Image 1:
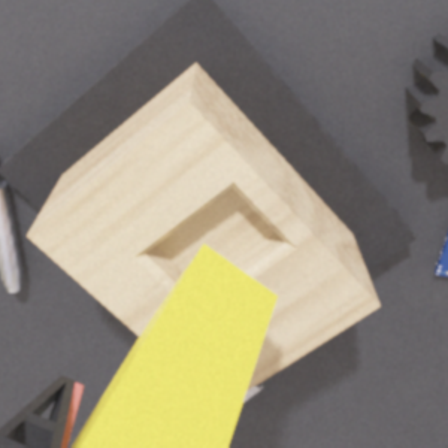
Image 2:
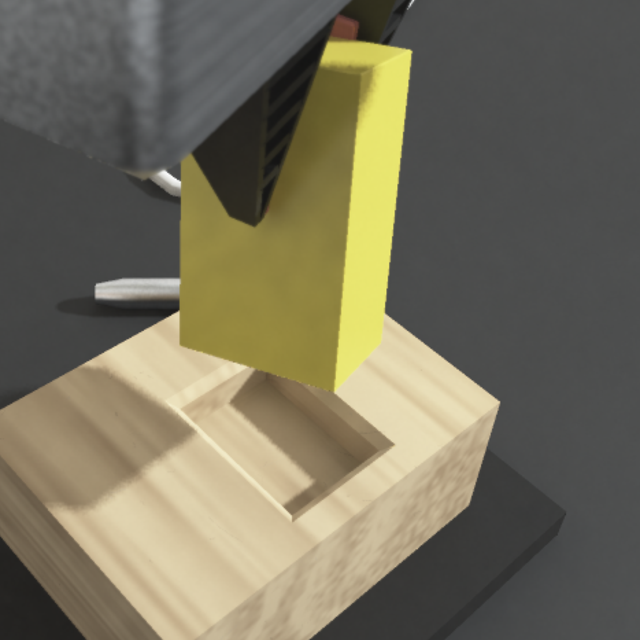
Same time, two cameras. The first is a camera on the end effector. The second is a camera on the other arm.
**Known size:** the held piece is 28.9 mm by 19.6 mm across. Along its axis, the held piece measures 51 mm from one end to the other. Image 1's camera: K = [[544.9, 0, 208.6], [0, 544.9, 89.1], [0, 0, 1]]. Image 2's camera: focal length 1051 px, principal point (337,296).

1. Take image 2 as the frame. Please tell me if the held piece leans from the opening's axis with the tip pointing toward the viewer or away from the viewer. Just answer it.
toward

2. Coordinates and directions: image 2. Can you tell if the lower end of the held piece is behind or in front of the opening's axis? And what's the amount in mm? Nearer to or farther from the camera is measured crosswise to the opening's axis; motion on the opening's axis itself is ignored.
behind, 1 mm

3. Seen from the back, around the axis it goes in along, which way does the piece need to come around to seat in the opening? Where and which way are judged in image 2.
Clockwise

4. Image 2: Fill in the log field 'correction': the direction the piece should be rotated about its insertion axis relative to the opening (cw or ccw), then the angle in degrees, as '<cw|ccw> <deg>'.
cw 20

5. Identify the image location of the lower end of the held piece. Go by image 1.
(210,308)

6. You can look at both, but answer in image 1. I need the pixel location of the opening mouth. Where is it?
(214,253)

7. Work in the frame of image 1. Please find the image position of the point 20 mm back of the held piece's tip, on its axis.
(177,374)

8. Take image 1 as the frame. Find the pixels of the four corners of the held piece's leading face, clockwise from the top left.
(204,242), (278,295), (216,368), (150,319)

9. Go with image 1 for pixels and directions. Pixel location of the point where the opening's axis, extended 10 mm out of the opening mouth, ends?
(214,277)

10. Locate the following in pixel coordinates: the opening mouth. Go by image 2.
(279,422)

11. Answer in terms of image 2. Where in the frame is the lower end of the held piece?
(281,345)

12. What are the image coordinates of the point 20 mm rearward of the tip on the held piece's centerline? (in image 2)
(288,237)

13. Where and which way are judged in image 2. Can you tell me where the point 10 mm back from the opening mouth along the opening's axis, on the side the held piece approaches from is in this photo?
(282,386)

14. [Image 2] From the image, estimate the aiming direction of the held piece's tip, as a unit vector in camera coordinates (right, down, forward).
[-0.07, 0.90, 0.43]

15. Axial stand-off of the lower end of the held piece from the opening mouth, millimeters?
20 mm

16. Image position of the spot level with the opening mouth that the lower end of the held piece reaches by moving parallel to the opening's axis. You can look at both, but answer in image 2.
(275,420)

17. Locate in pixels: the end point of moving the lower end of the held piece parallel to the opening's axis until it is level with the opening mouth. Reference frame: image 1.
(212,255)
